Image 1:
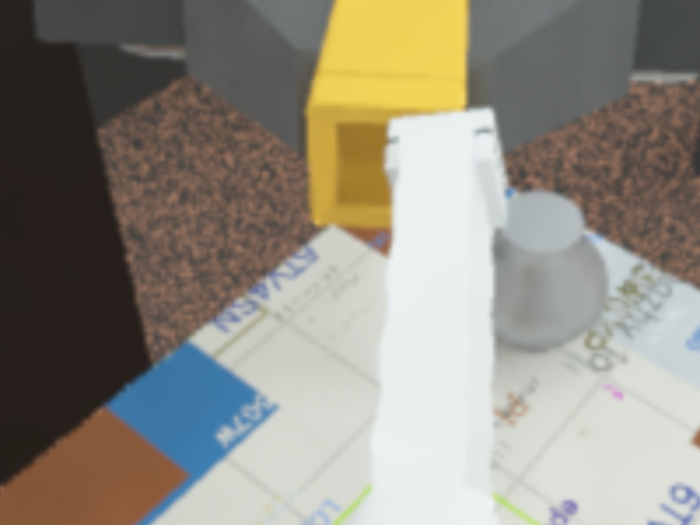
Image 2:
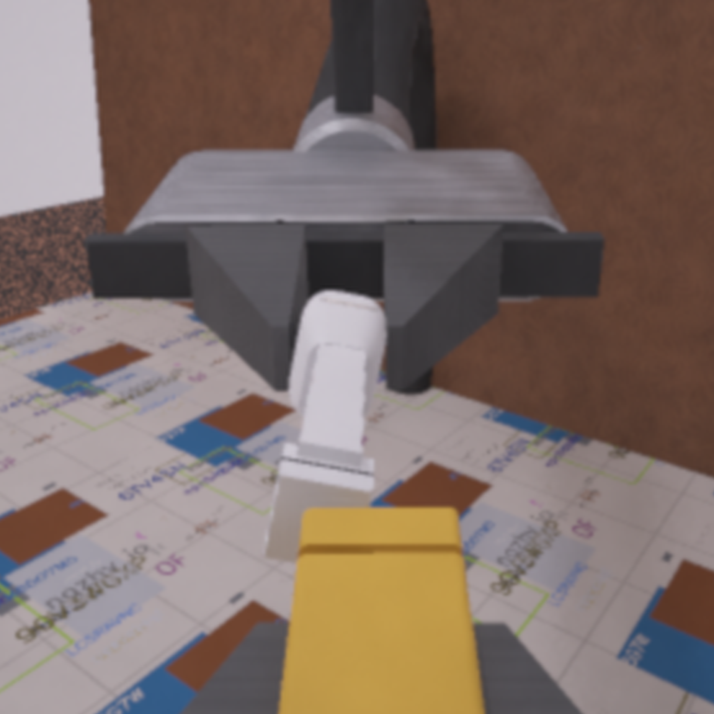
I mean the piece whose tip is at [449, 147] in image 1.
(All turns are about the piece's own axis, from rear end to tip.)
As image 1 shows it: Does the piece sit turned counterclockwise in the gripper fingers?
yes

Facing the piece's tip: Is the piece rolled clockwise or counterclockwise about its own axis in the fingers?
clockwise

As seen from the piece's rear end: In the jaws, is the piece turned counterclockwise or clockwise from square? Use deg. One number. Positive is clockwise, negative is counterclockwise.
-12

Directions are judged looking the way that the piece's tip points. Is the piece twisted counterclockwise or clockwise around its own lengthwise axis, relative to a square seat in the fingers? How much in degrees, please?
counterclockwise, 12°
